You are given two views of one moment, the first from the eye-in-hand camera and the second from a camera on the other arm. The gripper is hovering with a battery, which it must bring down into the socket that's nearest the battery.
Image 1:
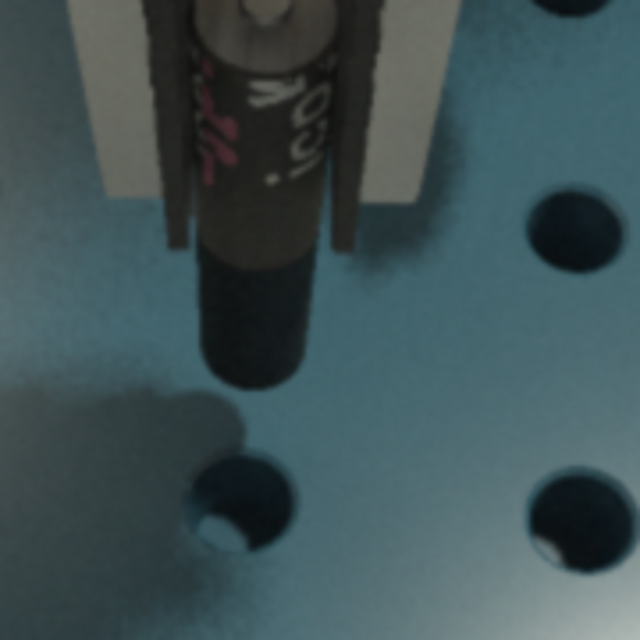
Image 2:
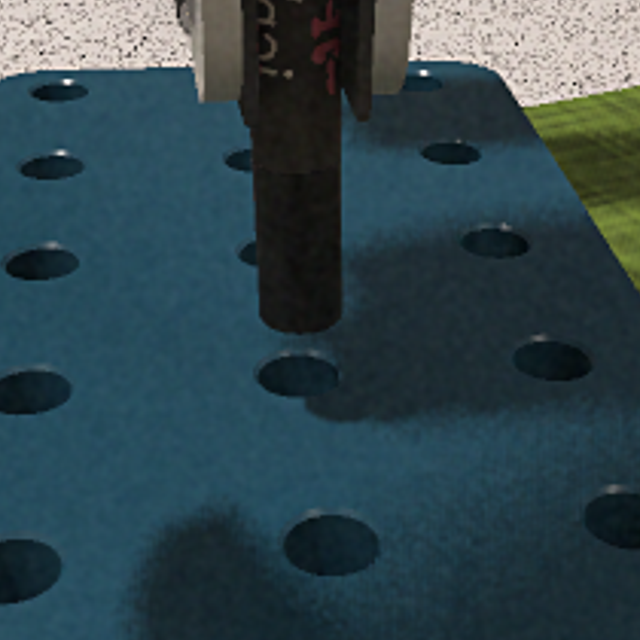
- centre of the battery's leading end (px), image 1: [253, 345]
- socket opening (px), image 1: [240, 500]
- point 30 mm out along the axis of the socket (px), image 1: [238, 360]
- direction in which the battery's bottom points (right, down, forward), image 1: [-0.04, 0.31, 0.95]
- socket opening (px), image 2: [298, 372]
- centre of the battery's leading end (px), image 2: [300, 315]
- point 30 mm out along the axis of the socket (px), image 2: [297, 172]
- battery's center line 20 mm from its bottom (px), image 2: [296, 168]
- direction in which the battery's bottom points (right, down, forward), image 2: [-0.02, 0.82, 0.57]
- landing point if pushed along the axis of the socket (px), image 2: [301, 413]
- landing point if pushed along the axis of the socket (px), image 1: [252, 416]

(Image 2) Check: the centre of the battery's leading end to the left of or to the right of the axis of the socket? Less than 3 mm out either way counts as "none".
none

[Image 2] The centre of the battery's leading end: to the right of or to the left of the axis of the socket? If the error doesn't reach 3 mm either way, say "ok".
ok

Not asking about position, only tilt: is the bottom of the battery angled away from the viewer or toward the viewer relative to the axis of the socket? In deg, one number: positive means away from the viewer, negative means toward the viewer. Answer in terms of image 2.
0

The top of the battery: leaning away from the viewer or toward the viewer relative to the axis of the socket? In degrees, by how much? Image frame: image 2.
0 degrees

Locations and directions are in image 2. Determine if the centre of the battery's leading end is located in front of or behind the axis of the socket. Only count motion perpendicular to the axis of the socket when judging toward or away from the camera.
in front

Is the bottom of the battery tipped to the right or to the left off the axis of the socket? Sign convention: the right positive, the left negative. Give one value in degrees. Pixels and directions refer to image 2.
1
